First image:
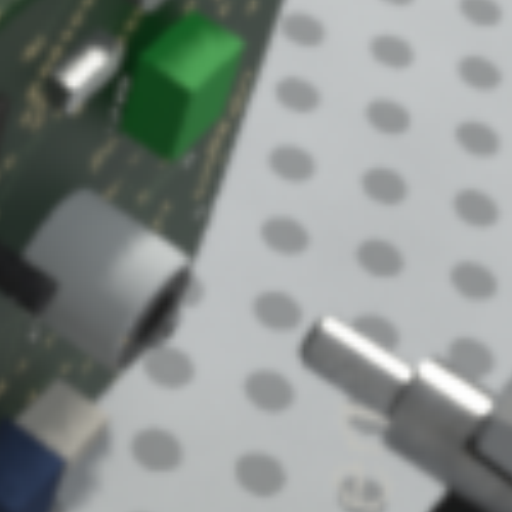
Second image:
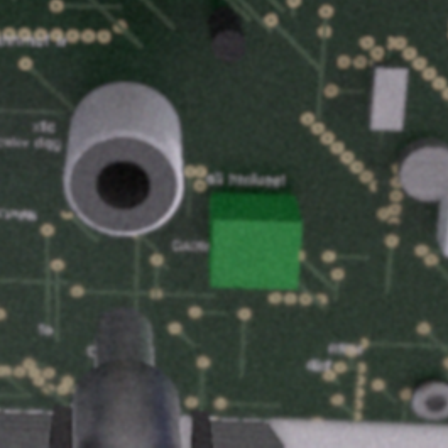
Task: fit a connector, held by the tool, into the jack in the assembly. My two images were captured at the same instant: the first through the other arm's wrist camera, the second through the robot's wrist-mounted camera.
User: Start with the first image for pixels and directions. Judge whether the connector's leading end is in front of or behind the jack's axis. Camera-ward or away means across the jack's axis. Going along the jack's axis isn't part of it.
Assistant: behind
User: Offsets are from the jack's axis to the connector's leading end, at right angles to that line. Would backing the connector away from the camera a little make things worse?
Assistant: Yes
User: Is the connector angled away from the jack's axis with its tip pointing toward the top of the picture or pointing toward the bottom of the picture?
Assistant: down
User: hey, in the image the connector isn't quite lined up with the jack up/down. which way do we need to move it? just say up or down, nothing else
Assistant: down
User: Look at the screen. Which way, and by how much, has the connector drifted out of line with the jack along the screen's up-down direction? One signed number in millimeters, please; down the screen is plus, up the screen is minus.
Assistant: -7.0 mm
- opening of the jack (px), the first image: (154, 317)
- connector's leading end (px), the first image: (310, 335)
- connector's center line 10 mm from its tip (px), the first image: (400, 393)
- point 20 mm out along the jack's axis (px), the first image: (330, 443)
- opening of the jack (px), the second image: (123, 185)
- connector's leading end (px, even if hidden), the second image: (123, 325)
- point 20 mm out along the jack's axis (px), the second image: (118, 297)
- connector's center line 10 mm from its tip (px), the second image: (125, 396)
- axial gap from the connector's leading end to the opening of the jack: 12.0 mm
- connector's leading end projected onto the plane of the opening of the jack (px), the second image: (125, 257)
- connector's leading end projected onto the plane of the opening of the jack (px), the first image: (207, 263)
